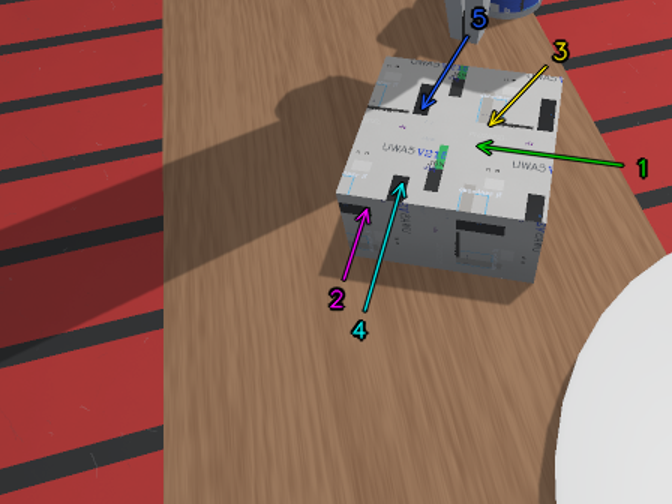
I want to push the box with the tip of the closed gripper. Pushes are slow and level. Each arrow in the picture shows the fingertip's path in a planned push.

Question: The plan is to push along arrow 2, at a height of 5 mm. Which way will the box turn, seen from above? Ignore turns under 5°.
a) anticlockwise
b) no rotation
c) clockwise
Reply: c
